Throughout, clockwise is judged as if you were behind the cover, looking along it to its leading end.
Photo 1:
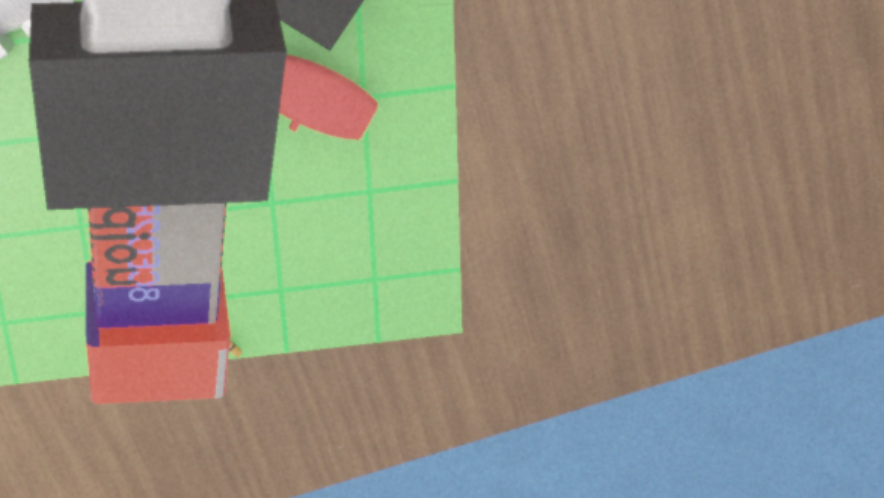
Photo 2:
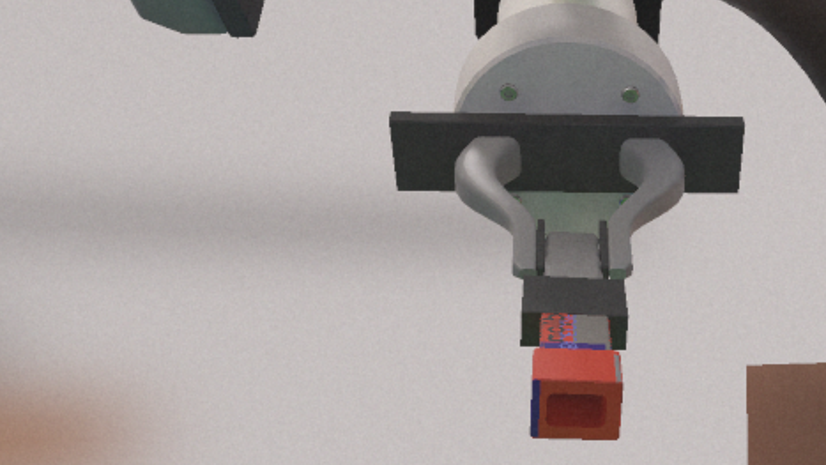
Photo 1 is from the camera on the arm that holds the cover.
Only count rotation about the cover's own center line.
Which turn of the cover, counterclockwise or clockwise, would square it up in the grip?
clockwise
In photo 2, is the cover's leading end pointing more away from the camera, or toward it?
toward
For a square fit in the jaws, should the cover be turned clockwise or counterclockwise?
clockwise
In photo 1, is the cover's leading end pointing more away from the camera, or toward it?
away
